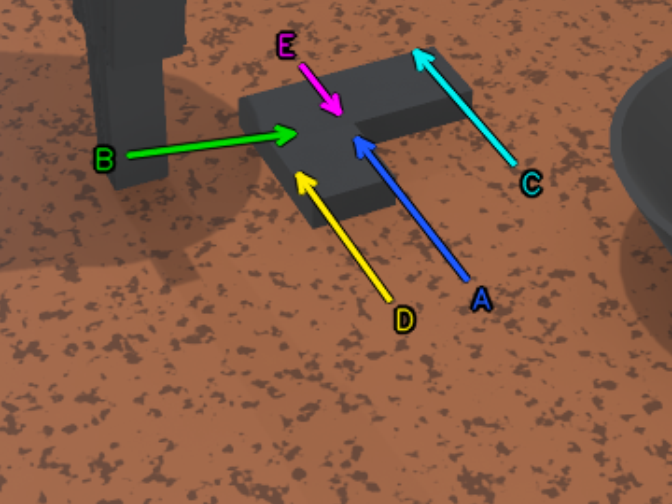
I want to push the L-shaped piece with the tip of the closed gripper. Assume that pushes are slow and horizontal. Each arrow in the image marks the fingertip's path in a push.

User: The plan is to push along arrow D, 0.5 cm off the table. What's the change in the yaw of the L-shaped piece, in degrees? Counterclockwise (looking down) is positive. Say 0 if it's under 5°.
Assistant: -17
